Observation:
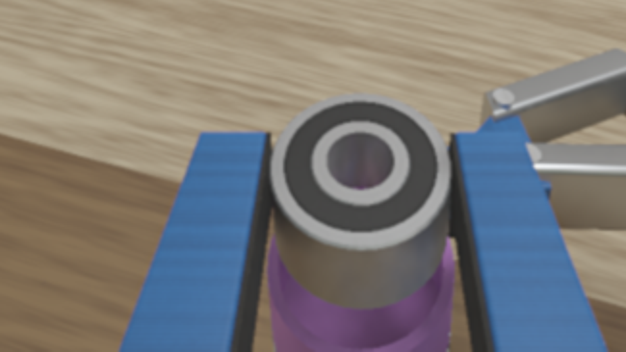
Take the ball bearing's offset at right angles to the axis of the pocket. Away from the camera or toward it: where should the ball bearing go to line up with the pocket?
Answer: Away from it
